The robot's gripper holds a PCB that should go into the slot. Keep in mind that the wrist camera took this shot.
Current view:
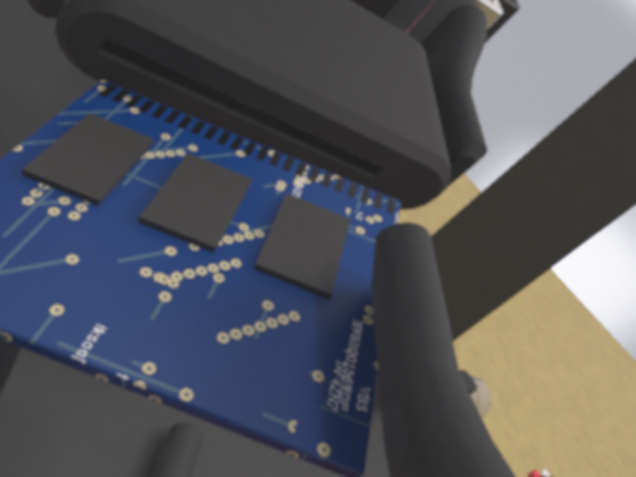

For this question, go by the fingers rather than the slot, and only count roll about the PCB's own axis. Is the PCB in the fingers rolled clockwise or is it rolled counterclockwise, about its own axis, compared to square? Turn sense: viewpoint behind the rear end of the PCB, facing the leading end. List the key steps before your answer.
Across its leading end, its midline runs from [104, 85] to [395, 203]
Square in the fingers, that would run from [106, 129] to [409, 160]
So it's rolled about 19° clockwise
Answer: Clockwise
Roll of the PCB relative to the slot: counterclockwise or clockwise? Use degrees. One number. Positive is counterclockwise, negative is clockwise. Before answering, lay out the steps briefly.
Across its leading end, its midline runs from [104, 85] to [395, 203]
Matched to the slot, that would run from [114, 51] to [375, 229]
So it's rolled about 15° counterclockwise
Answer: 15
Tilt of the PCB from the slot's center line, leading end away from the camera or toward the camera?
Away
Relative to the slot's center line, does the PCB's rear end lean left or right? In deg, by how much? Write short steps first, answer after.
Leading end at [250, 144]
30 mm back along its center line: [168, 283]
If it were straight, that would be at [229, 329]
The difference has a component of 64.6 px left
At about 9.29 px/mm, that's 64.6 / 9.29 = 7.0 mm
Its rear end leans asin(7.0 / 30) = 13° that way, so its leading end points right
Answer: Left, 13°
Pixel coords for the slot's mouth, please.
[253, 115]
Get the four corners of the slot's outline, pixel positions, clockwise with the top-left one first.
[104, 40], [380, 169], [373, 176], [100, 51]
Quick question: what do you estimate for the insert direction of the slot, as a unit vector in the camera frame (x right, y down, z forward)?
[0.01, -0.73, 0.68]
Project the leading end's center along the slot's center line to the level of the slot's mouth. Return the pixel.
[254, 115]
